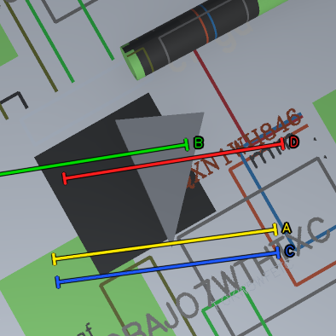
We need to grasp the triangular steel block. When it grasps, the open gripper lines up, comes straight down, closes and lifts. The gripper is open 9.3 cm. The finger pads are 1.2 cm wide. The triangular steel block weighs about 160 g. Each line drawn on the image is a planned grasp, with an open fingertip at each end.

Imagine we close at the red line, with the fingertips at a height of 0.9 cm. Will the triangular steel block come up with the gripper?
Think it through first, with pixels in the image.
Open fingertips: (64, 178) and (282, 143)
Way in: clear.
The fingers overlap it by 1.4 cm from their tips.
Width at the pads: 2.6 cm
Once gripped, the pads press on it about 20° from head-on.
Weight: about 160 g
Center of mass: (161, 159), 0.1 cm horizontally from the middle of where it's gripped
The pads can hold that.
Answer: Yes.
